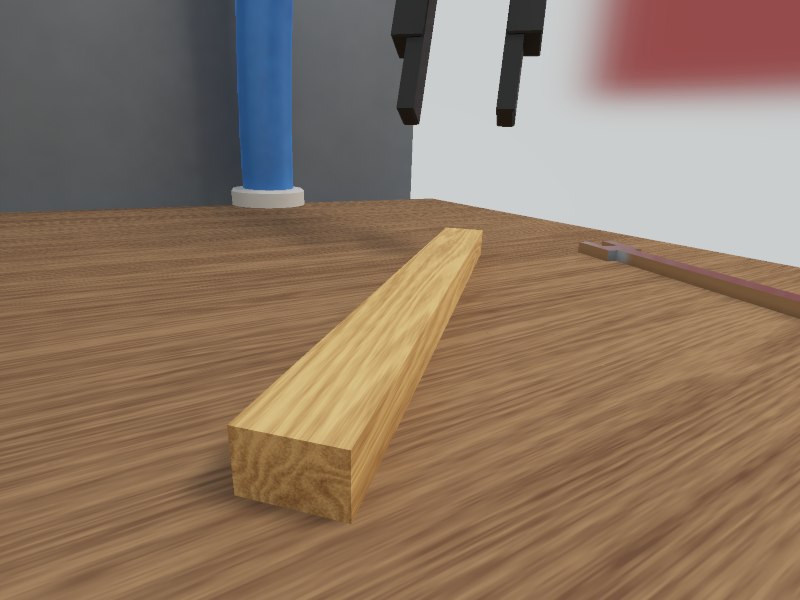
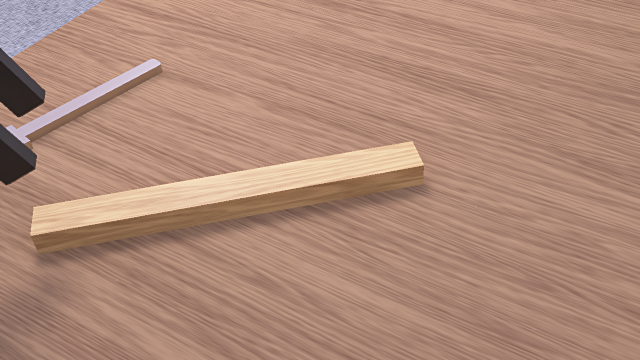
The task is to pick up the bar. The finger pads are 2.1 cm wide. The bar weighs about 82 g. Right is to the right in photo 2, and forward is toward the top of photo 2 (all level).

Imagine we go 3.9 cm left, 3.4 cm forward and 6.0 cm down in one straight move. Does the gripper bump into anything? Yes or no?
No
